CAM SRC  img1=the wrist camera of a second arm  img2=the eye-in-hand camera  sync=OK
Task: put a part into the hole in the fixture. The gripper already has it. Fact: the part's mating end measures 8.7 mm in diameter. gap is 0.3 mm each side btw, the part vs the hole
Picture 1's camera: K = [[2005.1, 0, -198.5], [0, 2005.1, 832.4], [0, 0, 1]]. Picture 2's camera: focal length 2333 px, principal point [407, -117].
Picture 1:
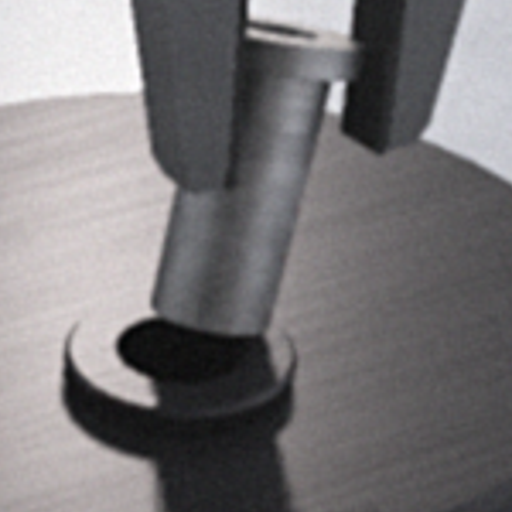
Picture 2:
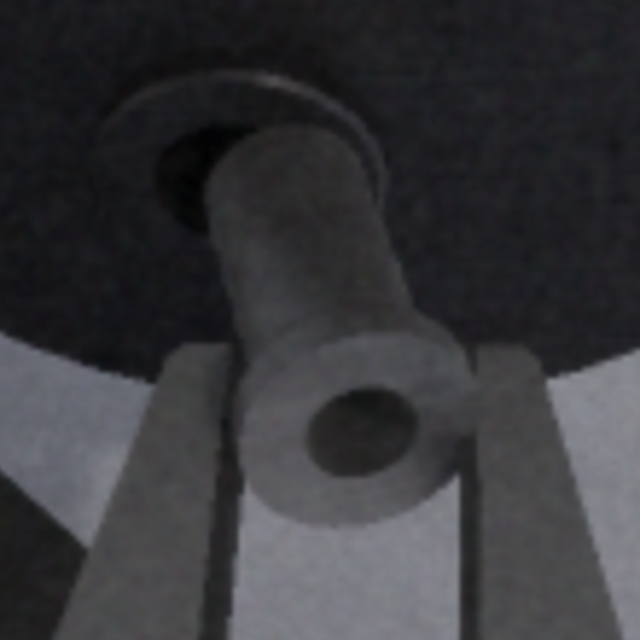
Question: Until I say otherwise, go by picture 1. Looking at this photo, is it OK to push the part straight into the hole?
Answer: No. Swing the part's back end 7° to the left and 16° toward the viewer, pivoting on its tip. Shift the part 2 mm to the left and 2 mm toward the viewer. Then guide it straight in.
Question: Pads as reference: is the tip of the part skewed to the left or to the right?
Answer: Left
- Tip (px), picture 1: [209, 314]
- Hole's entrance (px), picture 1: [180, 348]
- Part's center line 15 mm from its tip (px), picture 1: [261, 97]
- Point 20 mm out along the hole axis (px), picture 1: [209, 76]
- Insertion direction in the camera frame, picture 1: [0.04, 0.71, 0.71]
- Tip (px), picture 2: [284, 191]
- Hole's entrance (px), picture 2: [236, 184]
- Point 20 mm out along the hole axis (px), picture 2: [206, 488]
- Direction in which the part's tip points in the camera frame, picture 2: [-0.23, -0.47, 0.85]
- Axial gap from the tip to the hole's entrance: 1 mm
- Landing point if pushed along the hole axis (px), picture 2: [286, 171]
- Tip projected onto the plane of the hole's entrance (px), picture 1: [207, 332]
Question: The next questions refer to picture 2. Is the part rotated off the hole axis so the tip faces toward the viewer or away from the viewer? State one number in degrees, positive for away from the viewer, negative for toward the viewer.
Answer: 12
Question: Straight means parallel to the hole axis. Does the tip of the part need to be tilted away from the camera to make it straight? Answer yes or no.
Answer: no
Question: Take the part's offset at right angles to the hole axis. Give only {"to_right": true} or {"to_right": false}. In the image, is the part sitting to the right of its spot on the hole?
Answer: {"to_right": true}
